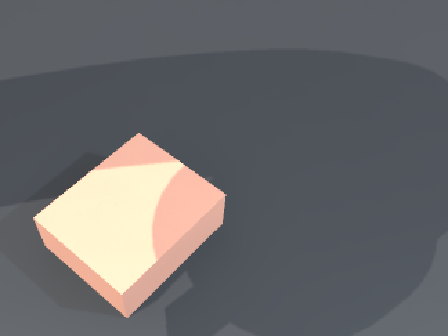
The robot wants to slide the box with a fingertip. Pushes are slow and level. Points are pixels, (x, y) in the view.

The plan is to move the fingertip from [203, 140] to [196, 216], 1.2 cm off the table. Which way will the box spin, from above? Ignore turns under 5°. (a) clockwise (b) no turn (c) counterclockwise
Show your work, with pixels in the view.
In the view, it goes mostly down.
The center of mass is at [133, 220].
The push's line passes right of the center of mass.
Pushing down, right of the center of mass, turns it clockwise.
Answer: a
